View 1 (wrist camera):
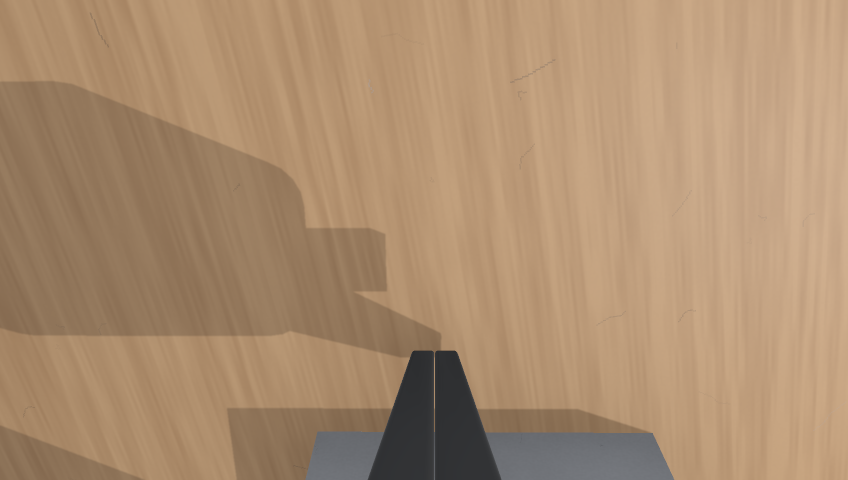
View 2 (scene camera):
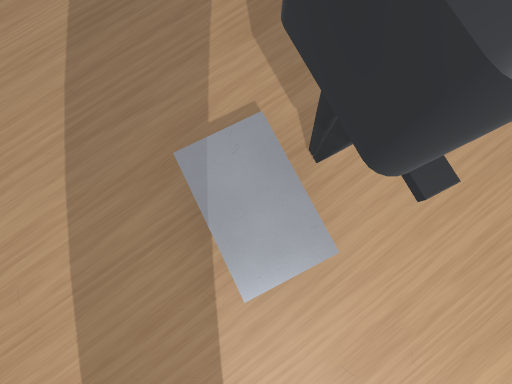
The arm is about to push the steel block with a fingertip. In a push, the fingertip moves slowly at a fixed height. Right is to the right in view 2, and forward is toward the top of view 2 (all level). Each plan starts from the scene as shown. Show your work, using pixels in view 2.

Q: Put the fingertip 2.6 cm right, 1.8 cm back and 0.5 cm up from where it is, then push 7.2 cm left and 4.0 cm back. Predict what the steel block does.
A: Center of mass: [253, 205]
Path: [362, 179] to [242, 247]
Looking along the push, its line passes 1.7 cm left of the center of mass.
Pushing on the left turns it clockwise.
Answer: It slides, and turns clockwise by about 35° (seen from above).

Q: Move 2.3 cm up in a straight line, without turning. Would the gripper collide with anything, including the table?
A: Path of the gripper's tip: [316, 154] to [324, 141]
Height above the table: 0.5 cm to 2.8 cm
Nothing is in the way.
Answer: No
